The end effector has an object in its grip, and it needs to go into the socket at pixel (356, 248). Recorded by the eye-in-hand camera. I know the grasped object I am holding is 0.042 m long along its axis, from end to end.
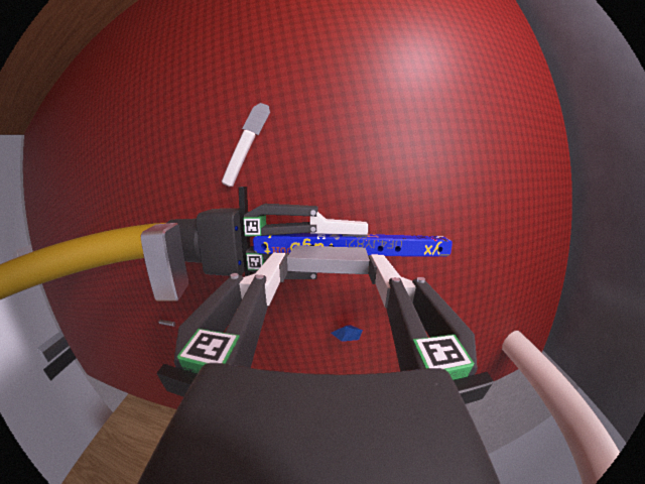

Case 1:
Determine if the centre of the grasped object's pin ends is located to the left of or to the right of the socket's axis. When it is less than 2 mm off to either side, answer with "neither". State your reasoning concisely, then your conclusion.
Leading end at (330,248), socket at (356,248)
Gap along the axis ≈ 5.7 mm
Pushed straight in, it lands at (330,246)
Its miss has a component of 24.8 px left
Scale that way ≈ 1.1 px/mm
Offset = 24.8 / 1.1 = 22.5 mm
Final answer: left

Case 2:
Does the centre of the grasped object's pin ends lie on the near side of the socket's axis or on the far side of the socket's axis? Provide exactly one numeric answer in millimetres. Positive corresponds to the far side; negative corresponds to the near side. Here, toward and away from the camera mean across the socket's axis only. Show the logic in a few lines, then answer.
Leading end at (330,248), socket at (356,248)
Gap along the axis ≈ 5.7 mm
Pushed straight in, it lands at (330,246)
Its miss has a component of 6.4 px to the near side
Scale that way ≈ 1.05 px/mm
Offset = 6.4 / 1.05 = 6.1 mm
Final answer: -6.1

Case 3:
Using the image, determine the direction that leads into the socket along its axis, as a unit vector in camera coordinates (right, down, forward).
[0.03, -0.28, 0.96]

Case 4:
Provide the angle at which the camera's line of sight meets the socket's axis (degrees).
19°

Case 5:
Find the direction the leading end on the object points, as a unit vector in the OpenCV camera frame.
[0.08, -0.27, 0.96]

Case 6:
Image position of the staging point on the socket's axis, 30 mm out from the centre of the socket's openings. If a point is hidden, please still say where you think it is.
(360,259)

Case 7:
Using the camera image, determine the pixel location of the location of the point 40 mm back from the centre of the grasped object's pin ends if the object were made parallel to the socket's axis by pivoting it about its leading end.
(330,265)
